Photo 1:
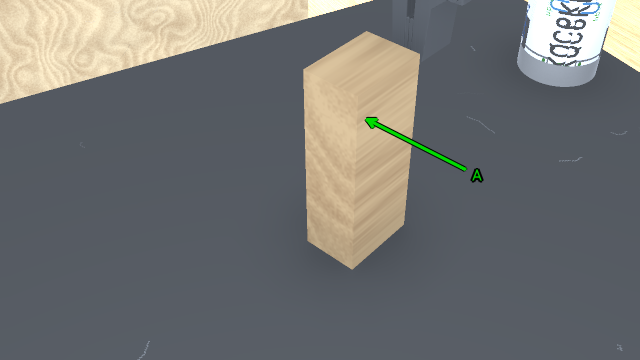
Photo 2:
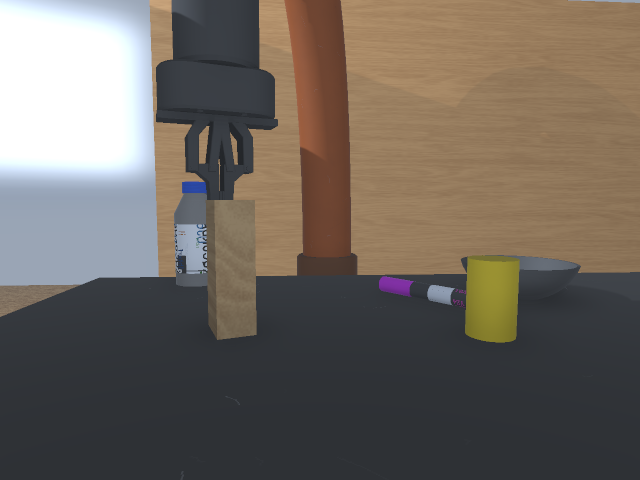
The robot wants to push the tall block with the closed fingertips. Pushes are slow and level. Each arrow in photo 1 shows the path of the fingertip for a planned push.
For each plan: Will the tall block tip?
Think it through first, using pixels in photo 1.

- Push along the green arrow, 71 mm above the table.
Center of mass: (359, 155)
Path: (464, 169) to (367, 119)
The push is 71 mm up, and the edge of the base is 14 mm past the center of mass.
Tipping takes table friction over about 0.2, and most tables have more.
Answer: Yes.
